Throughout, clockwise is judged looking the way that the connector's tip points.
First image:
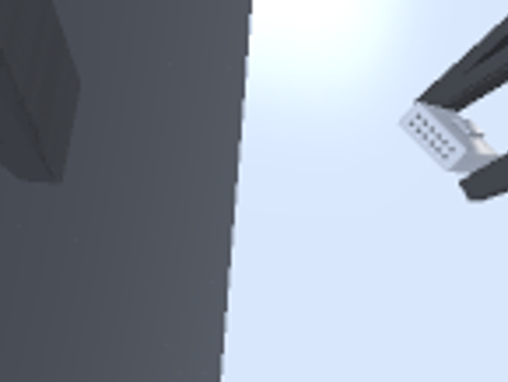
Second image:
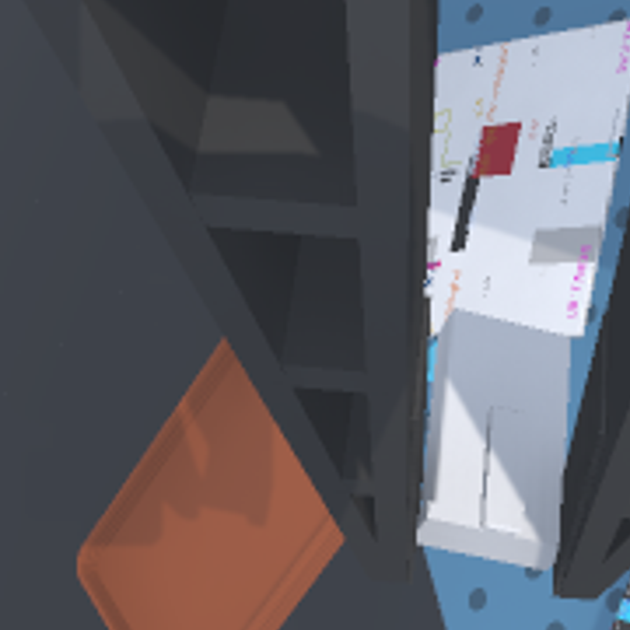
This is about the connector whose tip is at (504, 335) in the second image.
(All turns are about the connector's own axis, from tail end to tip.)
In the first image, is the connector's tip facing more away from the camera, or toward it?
Toward
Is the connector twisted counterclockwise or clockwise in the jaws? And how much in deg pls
16 degrees clockwise
